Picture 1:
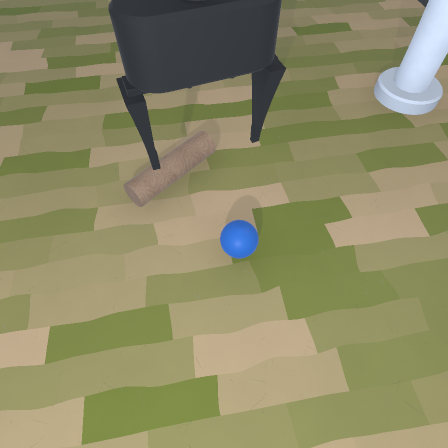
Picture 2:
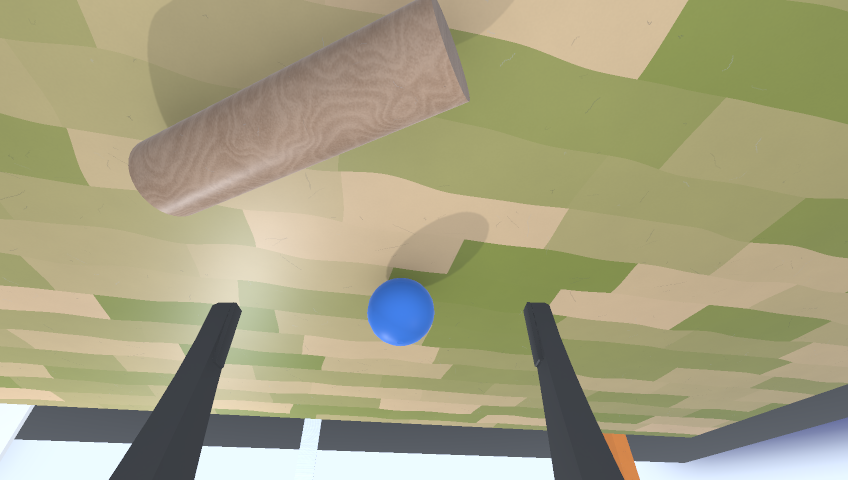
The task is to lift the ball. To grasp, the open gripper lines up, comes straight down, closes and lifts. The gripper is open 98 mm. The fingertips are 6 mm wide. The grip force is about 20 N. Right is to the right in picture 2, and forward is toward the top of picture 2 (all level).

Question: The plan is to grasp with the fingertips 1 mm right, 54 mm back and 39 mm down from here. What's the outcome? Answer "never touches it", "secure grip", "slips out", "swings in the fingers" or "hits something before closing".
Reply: never touches it
